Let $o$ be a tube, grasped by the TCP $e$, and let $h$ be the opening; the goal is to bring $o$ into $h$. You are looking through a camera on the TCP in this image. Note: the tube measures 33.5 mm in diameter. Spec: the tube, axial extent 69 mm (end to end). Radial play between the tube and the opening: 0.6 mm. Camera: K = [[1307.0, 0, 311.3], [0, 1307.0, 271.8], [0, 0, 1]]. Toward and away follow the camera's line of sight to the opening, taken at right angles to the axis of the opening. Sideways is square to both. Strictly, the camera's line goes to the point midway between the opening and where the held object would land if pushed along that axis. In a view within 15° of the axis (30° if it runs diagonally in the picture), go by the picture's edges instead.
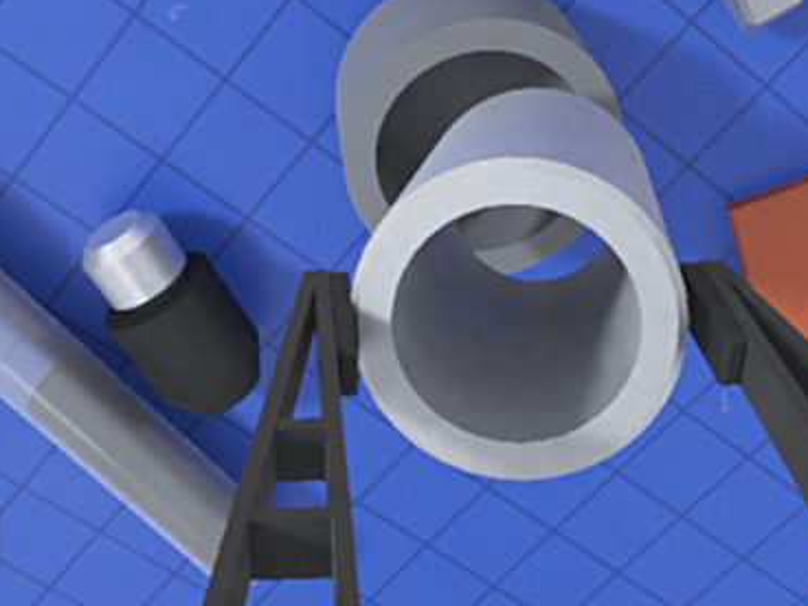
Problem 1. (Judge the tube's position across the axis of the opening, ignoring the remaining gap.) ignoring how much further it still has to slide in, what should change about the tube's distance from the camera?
make it closer
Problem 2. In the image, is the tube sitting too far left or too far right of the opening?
Right
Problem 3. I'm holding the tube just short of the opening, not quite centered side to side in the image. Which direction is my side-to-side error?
Rightward.
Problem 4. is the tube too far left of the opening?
no
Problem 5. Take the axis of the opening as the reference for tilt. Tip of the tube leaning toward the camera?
No
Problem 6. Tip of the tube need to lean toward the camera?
Yes
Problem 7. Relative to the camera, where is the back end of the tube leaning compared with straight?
Toward the camera
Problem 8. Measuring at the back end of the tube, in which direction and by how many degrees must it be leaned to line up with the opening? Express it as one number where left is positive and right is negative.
-6°
